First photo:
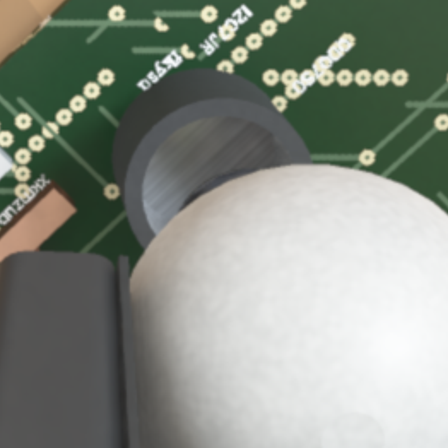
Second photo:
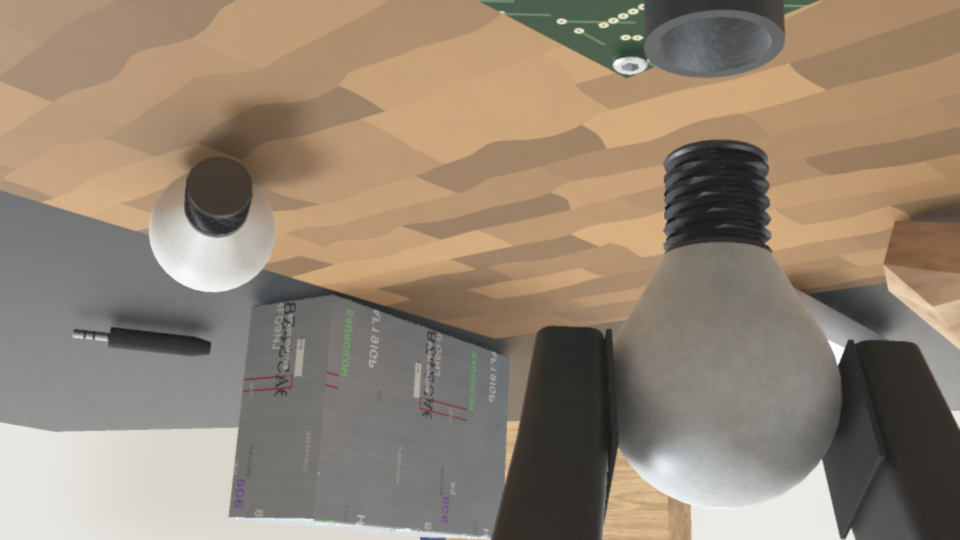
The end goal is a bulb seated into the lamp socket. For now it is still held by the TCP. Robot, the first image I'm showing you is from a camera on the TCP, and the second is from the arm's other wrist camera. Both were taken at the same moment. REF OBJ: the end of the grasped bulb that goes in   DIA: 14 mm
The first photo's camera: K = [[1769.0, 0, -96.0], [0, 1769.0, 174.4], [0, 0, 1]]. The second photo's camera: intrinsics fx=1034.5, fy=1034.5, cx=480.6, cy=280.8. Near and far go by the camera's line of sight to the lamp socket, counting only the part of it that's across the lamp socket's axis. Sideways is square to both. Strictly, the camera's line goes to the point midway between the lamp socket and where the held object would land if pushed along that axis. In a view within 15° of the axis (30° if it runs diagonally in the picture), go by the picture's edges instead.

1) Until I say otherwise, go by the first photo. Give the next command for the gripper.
It's lined up and straight, so guide it straight in.
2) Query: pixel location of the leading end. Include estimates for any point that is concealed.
[245, 239]
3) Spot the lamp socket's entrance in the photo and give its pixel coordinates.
[220, 191]
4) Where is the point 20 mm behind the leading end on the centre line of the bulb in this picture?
[284, 312]
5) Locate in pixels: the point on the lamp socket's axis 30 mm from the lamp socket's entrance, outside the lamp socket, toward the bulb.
[271, 286]
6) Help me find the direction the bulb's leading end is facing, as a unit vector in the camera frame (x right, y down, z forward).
[0.03, -0.25, 0.97]
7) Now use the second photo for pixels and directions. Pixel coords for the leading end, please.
[715, 158]
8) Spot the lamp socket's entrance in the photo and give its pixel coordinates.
[713, 46]
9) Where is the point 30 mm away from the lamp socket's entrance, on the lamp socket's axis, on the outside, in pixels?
[716, 254]
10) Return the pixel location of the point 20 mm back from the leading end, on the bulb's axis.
[717, 303]
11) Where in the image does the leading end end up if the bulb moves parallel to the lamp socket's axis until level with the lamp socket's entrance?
[714, 46]
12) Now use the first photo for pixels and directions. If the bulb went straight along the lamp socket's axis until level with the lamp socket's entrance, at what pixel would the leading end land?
[219, 190]
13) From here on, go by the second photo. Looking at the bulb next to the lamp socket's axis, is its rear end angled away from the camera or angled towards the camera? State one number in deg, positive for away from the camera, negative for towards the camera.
-0.1
